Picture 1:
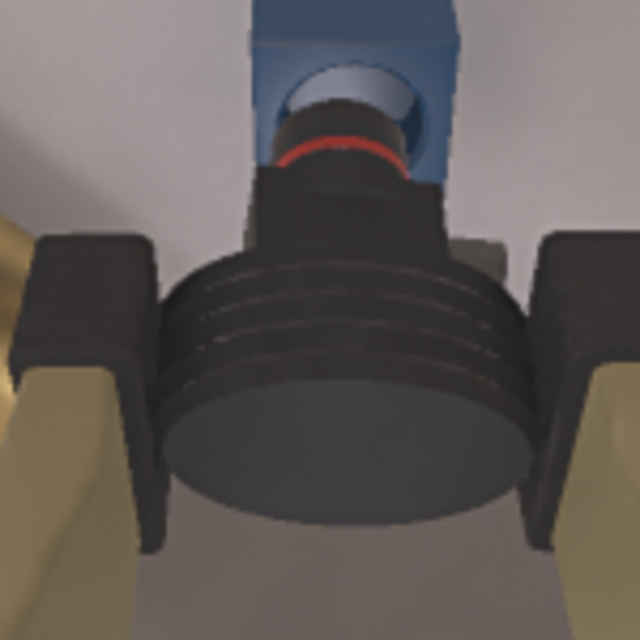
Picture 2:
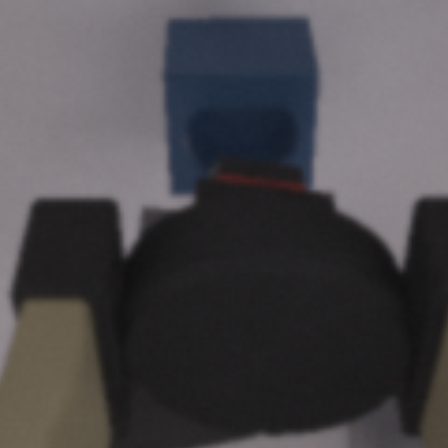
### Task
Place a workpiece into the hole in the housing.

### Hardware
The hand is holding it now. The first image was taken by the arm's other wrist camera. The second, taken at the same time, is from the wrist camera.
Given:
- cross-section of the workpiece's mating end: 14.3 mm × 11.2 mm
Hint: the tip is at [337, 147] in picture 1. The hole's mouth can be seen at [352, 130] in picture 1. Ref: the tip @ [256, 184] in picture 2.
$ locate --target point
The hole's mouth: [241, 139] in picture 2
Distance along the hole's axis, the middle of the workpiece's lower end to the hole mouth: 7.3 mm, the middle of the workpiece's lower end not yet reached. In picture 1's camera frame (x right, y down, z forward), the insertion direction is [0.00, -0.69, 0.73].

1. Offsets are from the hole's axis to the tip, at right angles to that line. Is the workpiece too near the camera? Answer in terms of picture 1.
Yes
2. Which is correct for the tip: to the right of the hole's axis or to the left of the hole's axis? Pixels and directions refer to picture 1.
Left
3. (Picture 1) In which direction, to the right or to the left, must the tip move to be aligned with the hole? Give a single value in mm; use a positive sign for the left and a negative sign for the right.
-1.7
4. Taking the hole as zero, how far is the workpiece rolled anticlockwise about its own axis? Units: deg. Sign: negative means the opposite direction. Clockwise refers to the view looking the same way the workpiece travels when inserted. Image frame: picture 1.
-9
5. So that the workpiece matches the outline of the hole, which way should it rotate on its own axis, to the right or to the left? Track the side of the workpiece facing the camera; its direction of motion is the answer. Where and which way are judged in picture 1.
Left
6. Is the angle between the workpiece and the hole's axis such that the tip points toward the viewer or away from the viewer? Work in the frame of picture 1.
Toward
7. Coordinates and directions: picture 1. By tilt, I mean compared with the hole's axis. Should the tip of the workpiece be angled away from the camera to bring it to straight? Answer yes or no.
yes
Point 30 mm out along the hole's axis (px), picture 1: [363, 315]
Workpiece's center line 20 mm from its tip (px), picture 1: [342, 294]
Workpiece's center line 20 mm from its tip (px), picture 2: [262, 264]
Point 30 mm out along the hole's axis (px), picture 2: [249, 281]
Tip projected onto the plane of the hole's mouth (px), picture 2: [254, 154]
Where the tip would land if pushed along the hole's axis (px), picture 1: [336, 108]
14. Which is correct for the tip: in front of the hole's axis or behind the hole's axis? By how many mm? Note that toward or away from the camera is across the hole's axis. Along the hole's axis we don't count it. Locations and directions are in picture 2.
3.0 mm behind
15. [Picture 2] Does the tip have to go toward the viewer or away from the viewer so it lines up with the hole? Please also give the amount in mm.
3.0 mm toward
